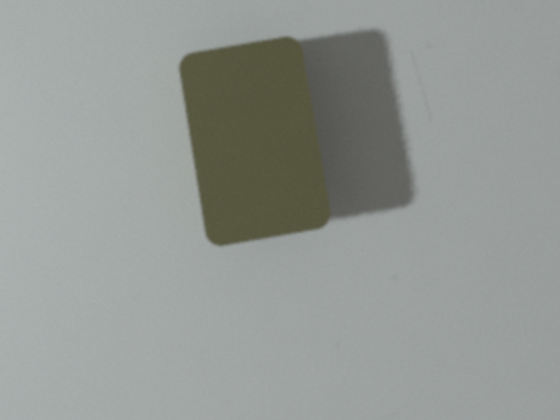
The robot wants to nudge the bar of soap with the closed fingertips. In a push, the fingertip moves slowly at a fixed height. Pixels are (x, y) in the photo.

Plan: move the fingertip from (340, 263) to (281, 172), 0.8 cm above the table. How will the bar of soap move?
It slides along with almost no turn.
